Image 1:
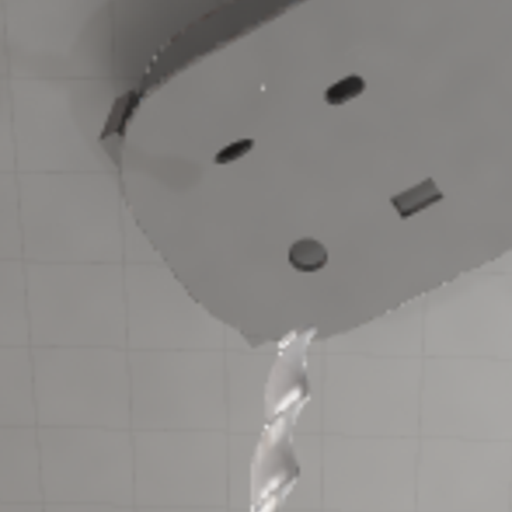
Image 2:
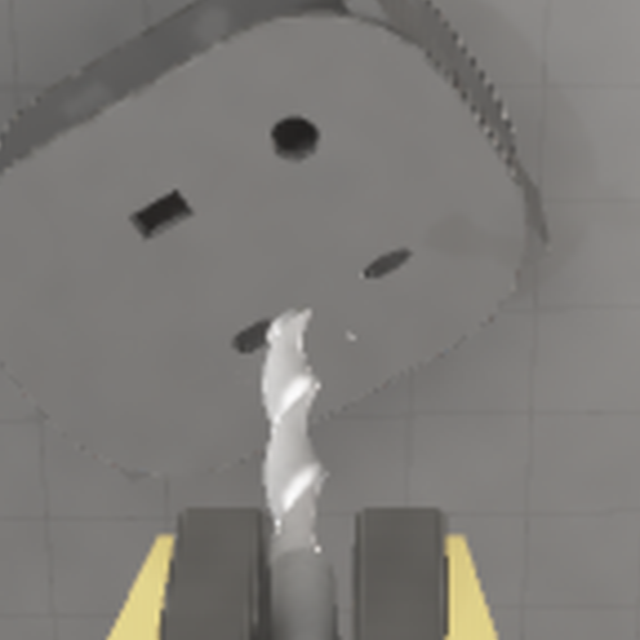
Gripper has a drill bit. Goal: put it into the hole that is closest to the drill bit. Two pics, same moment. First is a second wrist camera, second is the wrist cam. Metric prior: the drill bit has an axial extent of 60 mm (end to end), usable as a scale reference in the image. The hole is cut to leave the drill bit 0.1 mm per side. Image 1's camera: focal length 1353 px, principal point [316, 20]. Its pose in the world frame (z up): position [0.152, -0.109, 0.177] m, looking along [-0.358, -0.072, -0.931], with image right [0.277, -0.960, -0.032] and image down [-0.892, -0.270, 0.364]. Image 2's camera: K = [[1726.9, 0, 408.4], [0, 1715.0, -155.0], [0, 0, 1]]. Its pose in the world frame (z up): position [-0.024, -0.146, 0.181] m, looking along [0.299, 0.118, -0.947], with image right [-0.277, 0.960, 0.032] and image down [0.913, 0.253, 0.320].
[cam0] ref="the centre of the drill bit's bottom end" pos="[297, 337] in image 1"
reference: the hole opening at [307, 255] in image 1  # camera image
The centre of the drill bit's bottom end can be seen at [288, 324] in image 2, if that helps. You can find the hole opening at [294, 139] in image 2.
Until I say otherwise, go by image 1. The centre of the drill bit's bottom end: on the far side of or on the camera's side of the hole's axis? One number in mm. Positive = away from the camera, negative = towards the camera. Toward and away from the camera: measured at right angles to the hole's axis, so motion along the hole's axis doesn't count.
-5

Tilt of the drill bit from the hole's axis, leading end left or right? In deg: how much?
right, 3°

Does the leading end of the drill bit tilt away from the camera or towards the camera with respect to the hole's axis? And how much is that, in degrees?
towards, 3°

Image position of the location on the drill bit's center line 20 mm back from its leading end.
[276, 461]

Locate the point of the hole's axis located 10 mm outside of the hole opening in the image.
[304, 297]

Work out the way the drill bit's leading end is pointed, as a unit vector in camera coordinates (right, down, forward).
[0.09, -0.40, 0.91]

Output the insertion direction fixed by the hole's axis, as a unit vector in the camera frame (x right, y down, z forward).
[0.03, -0.36, 0.93]

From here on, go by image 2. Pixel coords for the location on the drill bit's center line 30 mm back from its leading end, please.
[299, 544]

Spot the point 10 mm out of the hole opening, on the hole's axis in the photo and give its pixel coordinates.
[291, 188]

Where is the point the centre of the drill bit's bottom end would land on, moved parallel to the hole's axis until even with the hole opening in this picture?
[296, 181]

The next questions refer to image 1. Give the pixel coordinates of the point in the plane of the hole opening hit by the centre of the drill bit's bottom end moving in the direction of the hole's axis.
[306, 222]
